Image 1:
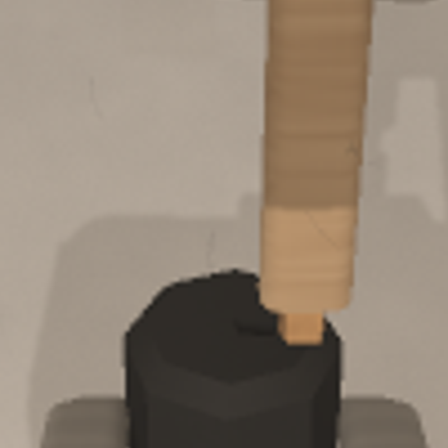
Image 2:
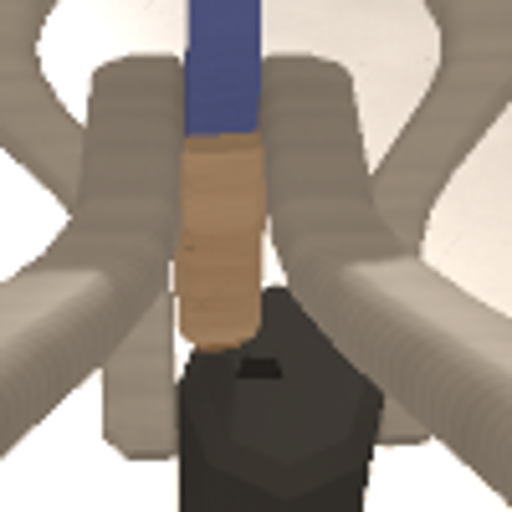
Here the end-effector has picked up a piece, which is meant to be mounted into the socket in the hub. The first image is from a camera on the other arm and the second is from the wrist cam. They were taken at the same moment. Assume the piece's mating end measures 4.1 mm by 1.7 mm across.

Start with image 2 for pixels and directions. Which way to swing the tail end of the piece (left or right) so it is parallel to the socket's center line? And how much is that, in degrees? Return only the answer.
1° right

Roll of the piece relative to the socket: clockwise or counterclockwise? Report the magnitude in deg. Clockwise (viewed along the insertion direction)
Can't tell exactly from this view: probably between 9° clockwise and 19° counterclockwise. A closer look or another angle would help.

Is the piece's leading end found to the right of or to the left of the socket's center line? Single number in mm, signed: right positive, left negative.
-4

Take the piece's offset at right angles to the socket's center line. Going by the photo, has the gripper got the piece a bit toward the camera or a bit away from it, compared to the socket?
A bit away from the camera, 2 mm.
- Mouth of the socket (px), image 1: (256, 327)
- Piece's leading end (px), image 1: (302, 337)
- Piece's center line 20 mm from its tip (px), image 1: (312, 142)
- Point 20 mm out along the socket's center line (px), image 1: (259, 135)
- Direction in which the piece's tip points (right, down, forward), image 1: [-0.01, 0.90, 0.44]
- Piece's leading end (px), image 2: (217, 341)
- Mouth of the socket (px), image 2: (259, 368)
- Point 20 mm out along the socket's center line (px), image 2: (269, 251)
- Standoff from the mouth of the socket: 1 mm
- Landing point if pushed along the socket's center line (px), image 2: (217, 345)
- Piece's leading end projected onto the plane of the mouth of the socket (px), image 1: (302, 344)

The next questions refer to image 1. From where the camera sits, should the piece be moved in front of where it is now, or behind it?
behind

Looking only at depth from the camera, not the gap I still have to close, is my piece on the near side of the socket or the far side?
It's on the near side.
